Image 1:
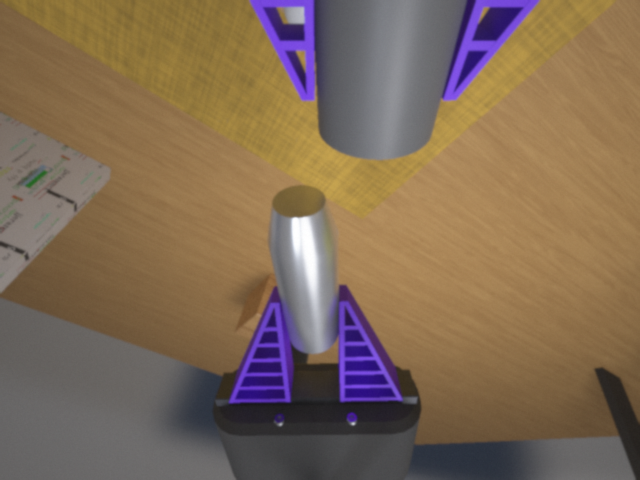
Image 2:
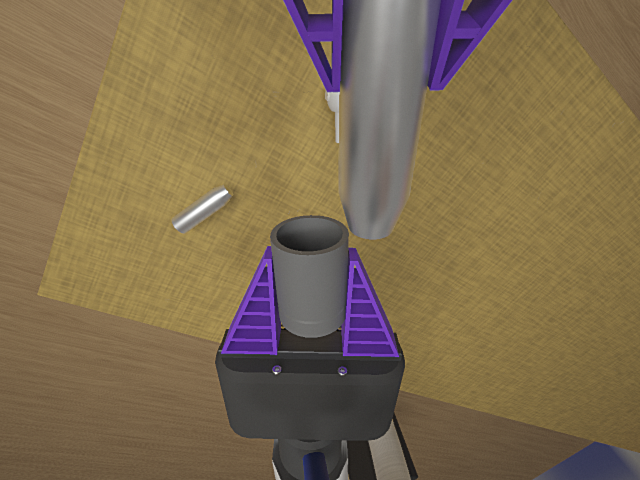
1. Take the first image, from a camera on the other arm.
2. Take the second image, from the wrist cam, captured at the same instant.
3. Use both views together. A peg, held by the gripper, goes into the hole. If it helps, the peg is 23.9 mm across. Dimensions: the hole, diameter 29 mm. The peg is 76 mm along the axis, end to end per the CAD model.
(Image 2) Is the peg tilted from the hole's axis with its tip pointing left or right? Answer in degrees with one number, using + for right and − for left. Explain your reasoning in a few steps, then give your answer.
Tip at (370, 226)
50 mm back along its center line: (383, 73)
If it were straight, that would be at (382, 71)
The difference has a component of 0.6 px left
At about 3.64 px/mm, that's 0.6 / 3.64 = 0.2 mm
Its rear end leans asin(0.2 / 50) = 0° that way
Final answer: 0

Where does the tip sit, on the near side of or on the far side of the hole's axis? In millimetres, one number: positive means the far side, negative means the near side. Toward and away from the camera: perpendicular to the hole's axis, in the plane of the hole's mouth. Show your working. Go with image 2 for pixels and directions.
Image 2: tip at (370, 226), hole at (309, 233)
Image 1: tip at (298, 200), hole at (374, 126)
Let g be the gap along the axis, d the offset away from image 2's camera, and s the offset to the right in image 2
s ≈ 24.3 mm
In image 2 it looks 1.7 mm out along the axis: 0.86 g + 0.5 d - 0.05 s = 1.7
In image 1 it looks 22.3 mm out along the axis: 0.87 g - 0.49 d + 0.11 s = 22.3
Solving: g = 13.1 mm, d = -16.7 mm
Final answer: -16.7

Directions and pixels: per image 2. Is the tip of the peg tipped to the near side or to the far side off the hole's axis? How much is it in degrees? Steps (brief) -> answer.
If it were straight, the peg would be seen about 61° from end-on
It's seen about 56° from end-on
Its rear end leans 61 - 56 = 5° to the near side, so its tip points to the far side
Final answer: 5° to the far side

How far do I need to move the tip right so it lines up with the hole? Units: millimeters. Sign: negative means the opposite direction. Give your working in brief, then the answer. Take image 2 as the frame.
Tip at (370, 226), hole at (309, 233)
Gap along the axis ≈ 13.2 mm
Pushed straight in, it lands at (368, 256)
Its miss has a component of 59.0 px right
Scale that way ≈ 2.43 px/mm
Offset = 59.0 / 2.43 = 24.3 mm
Final answer: -24.3
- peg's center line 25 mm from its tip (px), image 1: (305, 256)
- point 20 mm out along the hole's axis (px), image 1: (368, 177)
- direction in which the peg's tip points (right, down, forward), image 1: [-0.04, -0.71, -0.70]
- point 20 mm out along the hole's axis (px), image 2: (307, 190)
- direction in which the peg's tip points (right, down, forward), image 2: [0.03, 0.80, 0.60]
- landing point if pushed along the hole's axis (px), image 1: (294, 164)
